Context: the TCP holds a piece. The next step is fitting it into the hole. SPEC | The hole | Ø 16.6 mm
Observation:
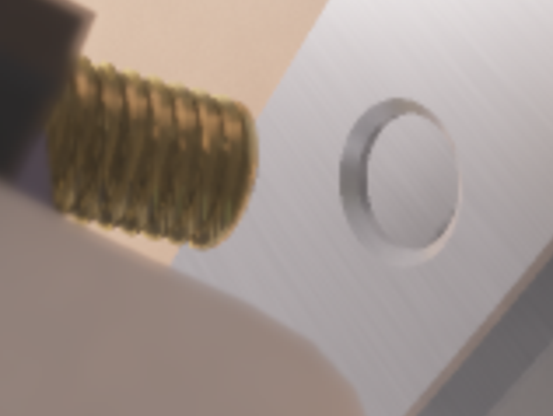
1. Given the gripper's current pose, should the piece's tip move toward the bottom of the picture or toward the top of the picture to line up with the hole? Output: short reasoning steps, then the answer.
Leading end at [221, 175], hole at [397, 182]
Gap along the axis ≈ 29.3 mm
Pushed straight in, it lands at [419, 164]
Its miss has a component of 16.6 px toward the top of the picture
Scale that way ≈ 8.45 px/mm
Offset = 16.6 / 8.45 = 2.0 mm
Final answer: Down
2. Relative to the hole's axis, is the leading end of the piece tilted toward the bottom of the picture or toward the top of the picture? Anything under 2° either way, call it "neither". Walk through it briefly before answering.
Leading end at [221, 175]
10 mm back along its center line: [132, 153]
If it were straight, that would be at [139, 178]
The difference has a component of 25.9 px toward the top of the picture
At about 10.42 px/mm, that's 25.9 / 10.42 = 2.5 mm
Its back end leans asin(2.5 / 10) = 14° that way, so its leading end points toward the bottom of the picture
Final answer: Down
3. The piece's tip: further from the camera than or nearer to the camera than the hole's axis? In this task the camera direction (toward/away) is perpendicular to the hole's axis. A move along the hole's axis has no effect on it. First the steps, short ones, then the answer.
Leading end at [221, 175], hole at [397, 182]
Gap along the axis ≈ 29.3 mm
Pushed straight in, it lands at [419, 164]
Its miss has a component of 23.1 px nearer to the camera
Scale that way ≈ 6.19 px/mm
Offset = 23.1 / 6.19 = 3.7 mm
Final answer: Nearer
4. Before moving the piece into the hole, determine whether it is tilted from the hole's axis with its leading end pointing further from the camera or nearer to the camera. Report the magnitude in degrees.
10° nearer
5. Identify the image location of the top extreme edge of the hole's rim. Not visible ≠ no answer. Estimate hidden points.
[393, 113]
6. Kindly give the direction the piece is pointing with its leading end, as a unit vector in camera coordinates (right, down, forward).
[0.80, 0.28, 0.53]
